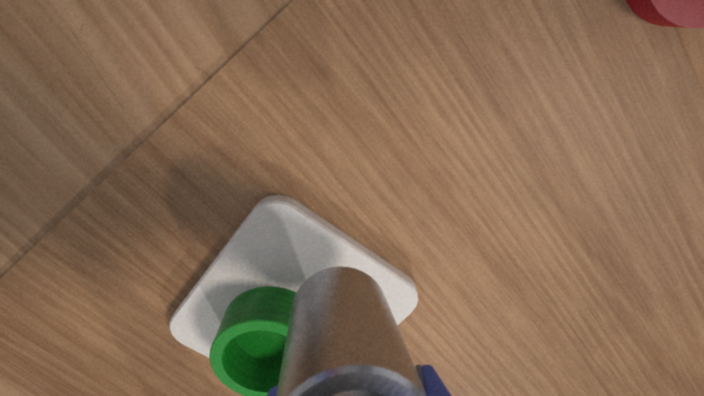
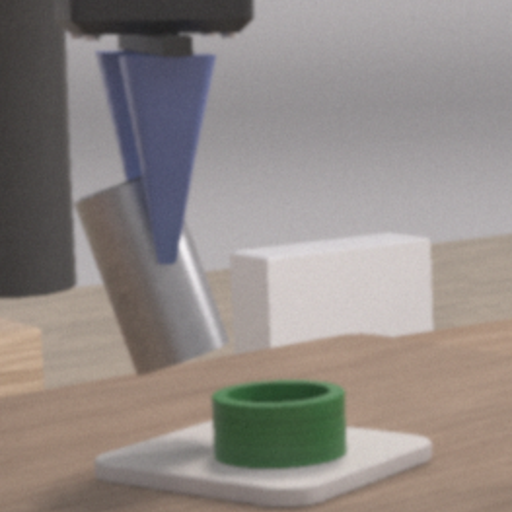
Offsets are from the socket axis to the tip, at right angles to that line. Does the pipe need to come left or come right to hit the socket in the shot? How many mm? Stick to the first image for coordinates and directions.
Left, 23 mm
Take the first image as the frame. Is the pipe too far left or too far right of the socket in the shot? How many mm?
Right, 23 mm
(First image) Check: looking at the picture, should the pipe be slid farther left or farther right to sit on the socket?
Farther left
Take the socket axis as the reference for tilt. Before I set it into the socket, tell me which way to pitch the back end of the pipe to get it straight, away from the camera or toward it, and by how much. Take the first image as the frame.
Away from the camera by 18°
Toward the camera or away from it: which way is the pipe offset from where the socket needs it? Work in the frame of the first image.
Toward
